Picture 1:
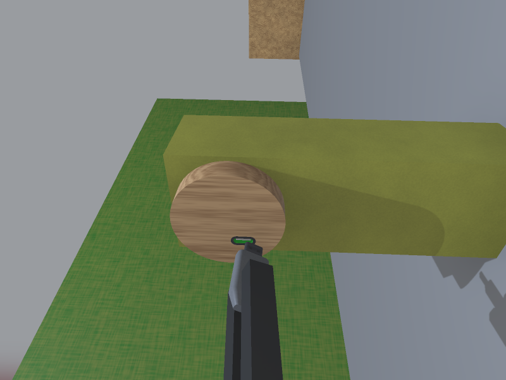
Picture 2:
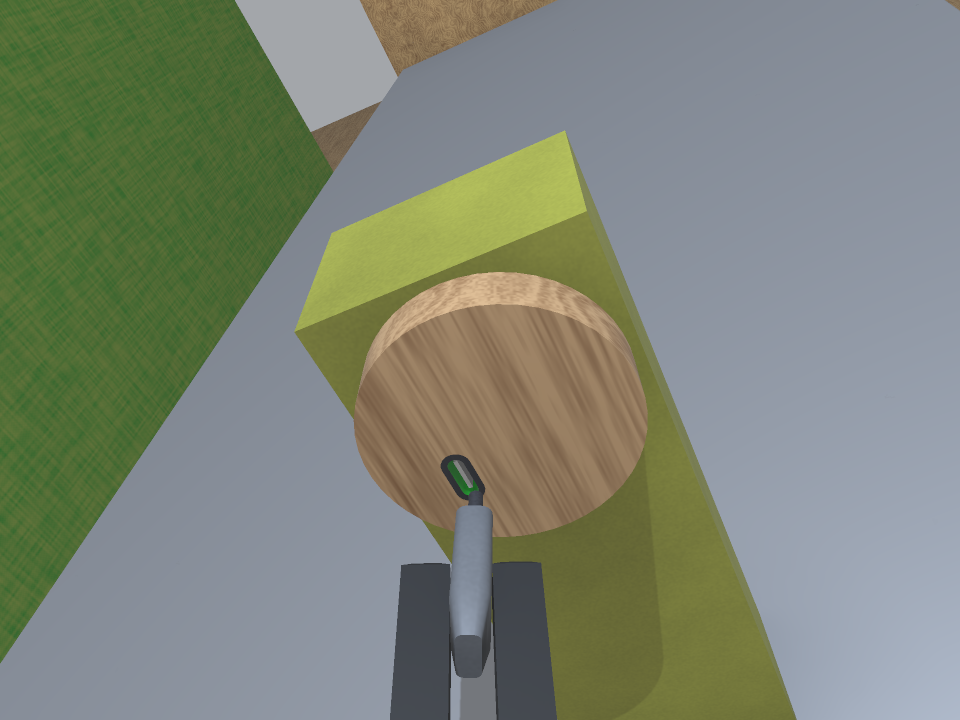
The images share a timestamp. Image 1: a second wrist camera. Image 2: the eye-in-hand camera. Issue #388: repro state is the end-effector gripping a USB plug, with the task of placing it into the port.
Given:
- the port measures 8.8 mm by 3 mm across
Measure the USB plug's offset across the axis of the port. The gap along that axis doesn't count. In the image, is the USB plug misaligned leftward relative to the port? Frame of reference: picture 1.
No
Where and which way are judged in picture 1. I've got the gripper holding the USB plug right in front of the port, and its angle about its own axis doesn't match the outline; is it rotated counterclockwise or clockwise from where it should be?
It's rotated 24° clockwise from where it should be.
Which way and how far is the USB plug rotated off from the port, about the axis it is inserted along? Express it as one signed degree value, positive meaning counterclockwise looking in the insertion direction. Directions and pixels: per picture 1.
-24°
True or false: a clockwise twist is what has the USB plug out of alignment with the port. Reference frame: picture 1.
True
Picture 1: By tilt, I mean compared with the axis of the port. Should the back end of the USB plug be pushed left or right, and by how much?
Right, 4°
